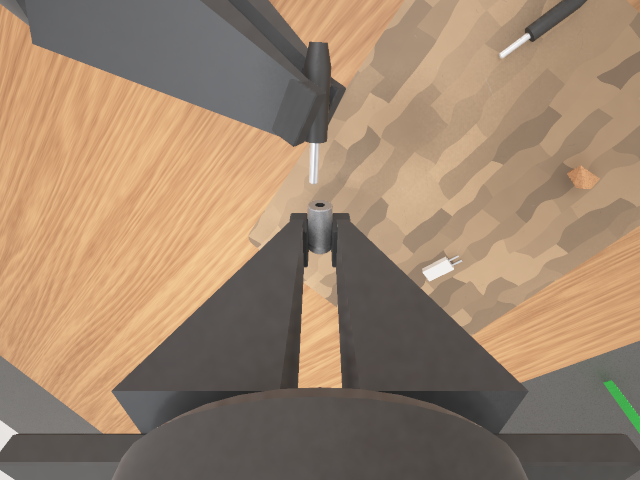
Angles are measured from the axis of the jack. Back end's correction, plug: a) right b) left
b
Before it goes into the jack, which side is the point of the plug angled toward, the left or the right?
It's angled toward the left.
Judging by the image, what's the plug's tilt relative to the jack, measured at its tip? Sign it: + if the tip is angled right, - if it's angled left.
-2°
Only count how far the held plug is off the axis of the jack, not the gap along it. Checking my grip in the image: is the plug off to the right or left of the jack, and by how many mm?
Left, 3 mm
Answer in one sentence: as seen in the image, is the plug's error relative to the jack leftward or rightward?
Its error is leftward.
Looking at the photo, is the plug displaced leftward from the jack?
Yes
